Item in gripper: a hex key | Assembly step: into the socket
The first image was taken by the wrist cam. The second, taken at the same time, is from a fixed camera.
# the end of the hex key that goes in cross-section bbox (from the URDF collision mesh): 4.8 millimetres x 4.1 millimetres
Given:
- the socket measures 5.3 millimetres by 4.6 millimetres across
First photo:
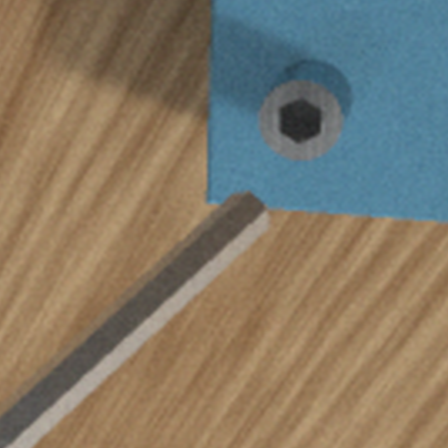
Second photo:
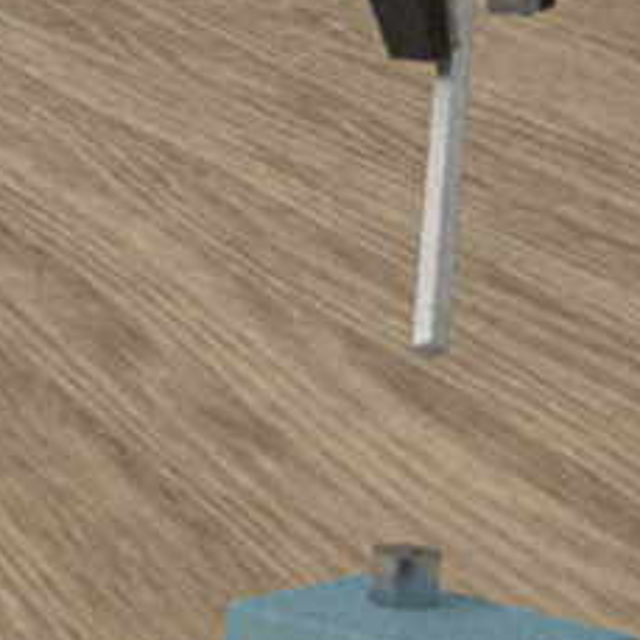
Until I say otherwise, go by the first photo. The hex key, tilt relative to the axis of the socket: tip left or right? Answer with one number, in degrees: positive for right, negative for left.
18

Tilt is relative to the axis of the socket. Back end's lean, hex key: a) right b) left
b
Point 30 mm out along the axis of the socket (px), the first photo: (242, 234)
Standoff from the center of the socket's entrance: 25.3 mm
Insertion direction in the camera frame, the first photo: [0.35, -0.54, 0.76]
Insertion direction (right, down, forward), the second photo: [-0.12, 0.96, 0.26]
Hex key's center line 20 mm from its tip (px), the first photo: (112, 337)
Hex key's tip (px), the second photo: (430, 352)
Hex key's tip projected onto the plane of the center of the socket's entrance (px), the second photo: (412, 552)
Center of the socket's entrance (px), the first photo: (300, 120)
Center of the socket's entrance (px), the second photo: (407, 551)
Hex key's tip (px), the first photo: (253, 208)

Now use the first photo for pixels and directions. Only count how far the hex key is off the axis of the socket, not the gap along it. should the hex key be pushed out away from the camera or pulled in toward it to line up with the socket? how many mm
pushed out away from the camera, 0.6 mm

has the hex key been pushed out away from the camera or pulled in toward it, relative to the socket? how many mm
pulled in toward the camera, 0.6 mm
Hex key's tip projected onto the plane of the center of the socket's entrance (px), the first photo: (300, 114)
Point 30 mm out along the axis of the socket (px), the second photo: (429, 313)
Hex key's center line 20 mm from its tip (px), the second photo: (441, 210)

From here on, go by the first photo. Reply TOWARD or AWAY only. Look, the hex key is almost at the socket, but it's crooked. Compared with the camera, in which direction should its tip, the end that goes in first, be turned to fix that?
AWAY

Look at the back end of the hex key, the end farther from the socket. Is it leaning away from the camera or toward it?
Away
